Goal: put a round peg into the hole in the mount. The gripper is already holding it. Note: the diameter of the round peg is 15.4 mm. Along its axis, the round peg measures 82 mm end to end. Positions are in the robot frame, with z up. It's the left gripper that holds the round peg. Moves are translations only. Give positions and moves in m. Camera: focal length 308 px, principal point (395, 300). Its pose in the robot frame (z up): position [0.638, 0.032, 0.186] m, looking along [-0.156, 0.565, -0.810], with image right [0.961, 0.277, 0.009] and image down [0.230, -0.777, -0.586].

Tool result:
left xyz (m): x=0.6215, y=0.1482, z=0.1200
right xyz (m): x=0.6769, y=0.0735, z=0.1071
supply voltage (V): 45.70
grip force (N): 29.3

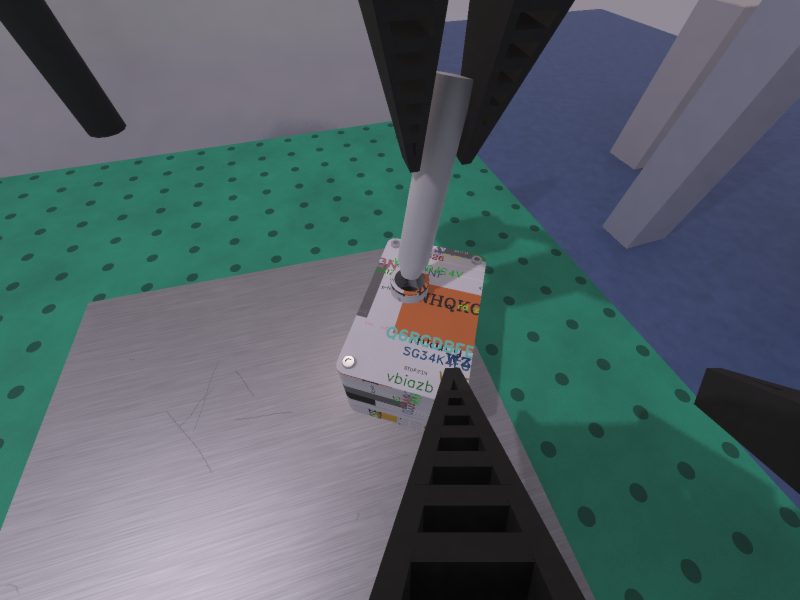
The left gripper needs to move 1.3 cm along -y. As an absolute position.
x=0.6215, y=0.1352, z=0.1200
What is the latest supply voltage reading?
45.70 V
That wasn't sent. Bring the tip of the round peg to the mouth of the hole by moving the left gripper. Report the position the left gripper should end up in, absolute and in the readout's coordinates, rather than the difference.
x=0.6215, y=0.1483, z=0.1163
